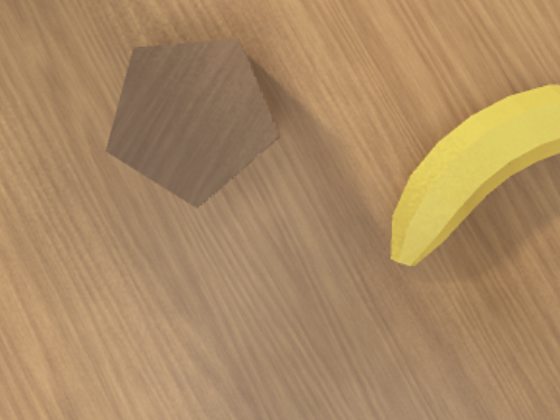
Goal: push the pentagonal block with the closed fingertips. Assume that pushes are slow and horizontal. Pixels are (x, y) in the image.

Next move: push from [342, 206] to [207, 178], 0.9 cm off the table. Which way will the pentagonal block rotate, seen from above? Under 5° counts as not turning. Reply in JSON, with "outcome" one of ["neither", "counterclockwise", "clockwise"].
{"outcome": "clockwise"}
